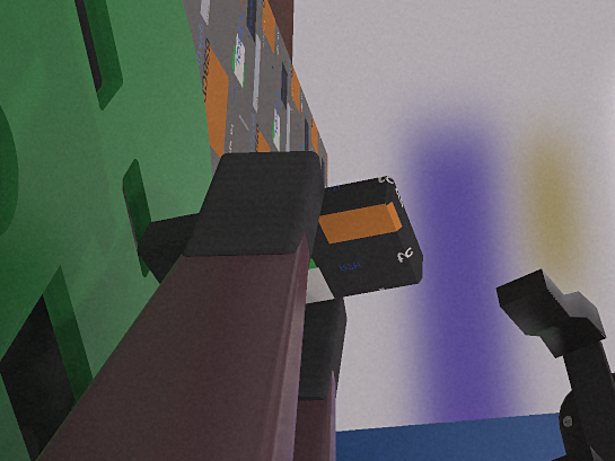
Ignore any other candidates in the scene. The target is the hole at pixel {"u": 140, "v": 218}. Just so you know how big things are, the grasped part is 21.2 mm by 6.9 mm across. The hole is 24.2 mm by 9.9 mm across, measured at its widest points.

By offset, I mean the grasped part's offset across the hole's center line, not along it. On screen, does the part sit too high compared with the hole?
No

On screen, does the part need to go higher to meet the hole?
Yes

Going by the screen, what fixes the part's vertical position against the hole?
Bring it higher

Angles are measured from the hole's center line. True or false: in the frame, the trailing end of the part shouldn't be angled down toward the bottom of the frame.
False

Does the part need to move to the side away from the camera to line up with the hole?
Yes

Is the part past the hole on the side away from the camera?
No

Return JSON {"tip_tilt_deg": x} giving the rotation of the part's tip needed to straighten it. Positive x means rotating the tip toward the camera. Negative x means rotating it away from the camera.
{"tip_tilt_deg": 12}

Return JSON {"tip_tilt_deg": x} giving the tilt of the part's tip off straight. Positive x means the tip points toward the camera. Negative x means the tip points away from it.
{"tip_tilt_deg": -12}

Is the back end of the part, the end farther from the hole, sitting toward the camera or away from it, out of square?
Toward the camera

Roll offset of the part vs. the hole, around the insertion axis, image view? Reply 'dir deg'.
ccw 9
